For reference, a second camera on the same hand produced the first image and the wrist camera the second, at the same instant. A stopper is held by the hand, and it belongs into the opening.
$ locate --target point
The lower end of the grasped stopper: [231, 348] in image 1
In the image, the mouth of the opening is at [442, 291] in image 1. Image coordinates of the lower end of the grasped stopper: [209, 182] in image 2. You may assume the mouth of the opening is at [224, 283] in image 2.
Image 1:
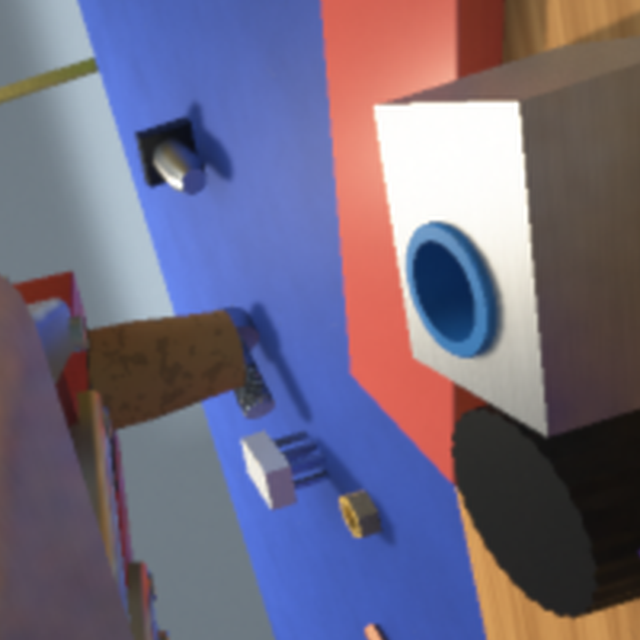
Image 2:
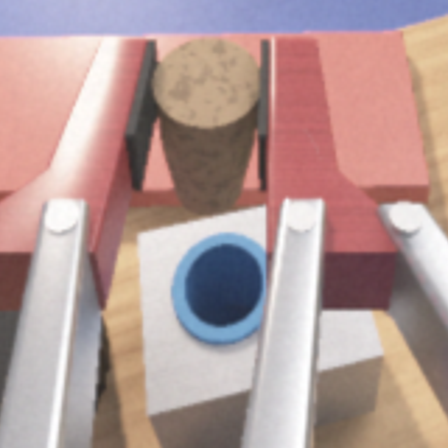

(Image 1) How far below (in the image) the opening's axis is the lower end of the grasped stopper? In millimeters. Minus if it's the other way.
-1.7

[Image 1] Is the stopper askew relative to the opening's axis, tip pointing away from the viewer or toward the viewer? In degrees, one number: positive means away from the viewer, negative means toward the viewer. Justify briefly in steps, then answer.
If it were straight, the stopper would be seen about 79° from end-on
It's seen about 76° from end-on
Its back end leans 79 - 76 = 3° toward the viewer, so its tip points away from the viewer
Final answer: 3

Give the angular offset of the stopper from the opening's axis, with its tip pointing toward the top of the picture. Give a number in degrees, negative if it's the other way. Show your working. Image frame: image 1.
Tip at [231, 348]
20 mm back along its center line: [131, 372]
If it were straight, that would be at [133, 379]
The difference has a component of 6.8 px toward the top of the picture
At about 5.15 px/mm, that's 6.8 / 5.15 = 1.3 mm
Its back end leans asin(1.3 / 20) = 4° that way, so its tip points toward the bottom of the picture
Final answer: -4

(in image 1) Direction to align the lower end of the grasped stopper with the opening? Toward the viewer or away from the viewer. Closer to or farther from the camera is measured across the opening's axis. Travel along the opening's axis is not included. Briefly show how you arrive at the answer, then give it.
Image 1: tip at [231, 348], opening at [442, 291]
Image 2: tip at [209, 182], opening at [224, 283]
Let g be the gap along the axis, d the offset away from image 1's camera, and s the offset downward in image 1
s ≈ -1.7 mm
In image 1 it looks 37.5 mm out along the axis: 0.89 g + 0.45 d = 37.5
In image 2 it looks 20.1 mm out along the axis: 0.41 g + 0.85 d - 0.34 s = 20.1
Solving: g = 40.4 mm, d = 3.5 mm
Final answer: Toward

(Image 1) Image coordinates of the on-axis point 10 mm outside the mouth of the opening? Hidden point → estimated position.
[391, 307]

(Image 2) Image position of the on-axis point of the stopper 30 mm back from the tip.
[208, 99]

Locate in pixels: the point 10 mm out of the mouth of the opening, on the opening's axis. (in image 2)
[220, 264]

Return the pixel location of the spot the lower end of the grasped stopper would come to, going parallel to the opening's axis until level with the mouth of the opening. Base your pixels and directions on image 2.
[222, 267]

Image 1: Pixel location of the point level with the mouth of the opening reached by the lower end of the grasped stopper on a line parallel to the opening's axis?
[430, 285]

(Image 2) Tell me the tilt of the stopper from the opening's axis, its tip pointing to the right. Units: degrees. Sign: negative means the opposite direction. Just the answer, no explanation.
-5

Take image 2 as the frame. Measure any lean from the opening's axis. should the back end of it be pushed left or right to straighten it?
left

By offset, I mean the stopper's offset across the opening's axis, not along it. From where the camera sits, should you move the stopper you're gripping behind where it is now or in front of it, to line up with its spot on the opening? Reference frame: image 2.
In front
